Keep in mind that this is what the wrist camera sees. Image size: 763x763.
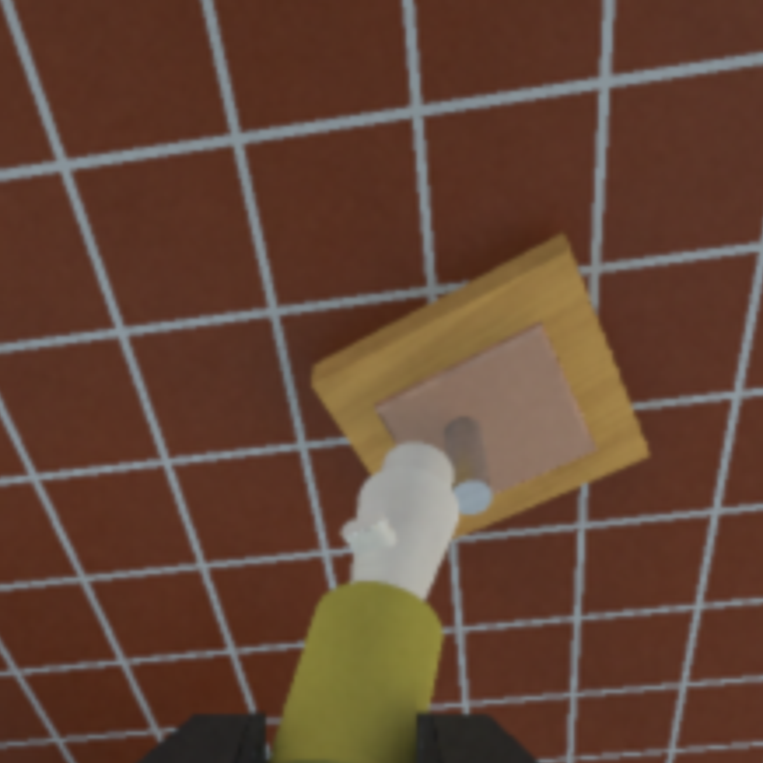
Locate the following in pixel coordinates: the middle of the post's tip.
x=470, y=498

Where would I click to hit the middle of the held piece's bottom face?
x=417, y=471

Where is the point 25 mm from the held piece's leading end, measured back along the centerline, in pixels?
x=392, y=570

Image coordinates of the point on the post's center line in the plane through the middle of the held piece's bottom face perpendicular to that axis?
x=471, y=504

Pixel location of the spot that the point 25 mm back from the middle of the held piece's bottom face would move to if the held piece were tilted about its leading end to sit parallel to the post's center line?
x=424, y=569

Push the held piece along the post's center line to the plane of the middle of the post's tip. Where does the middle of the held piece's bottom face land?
x=417, y=465

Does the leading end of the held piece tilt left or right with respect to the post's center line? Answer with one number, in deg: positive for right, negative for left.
11

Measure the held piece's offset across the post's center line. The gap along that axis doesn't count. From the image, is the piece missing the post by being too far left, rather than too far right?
Yes

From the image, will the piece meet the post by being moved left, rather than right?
No

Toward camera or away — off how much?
8.3 mm toward the camera.

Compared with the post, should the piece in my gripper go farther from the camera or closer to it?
It should go farther from the camera.
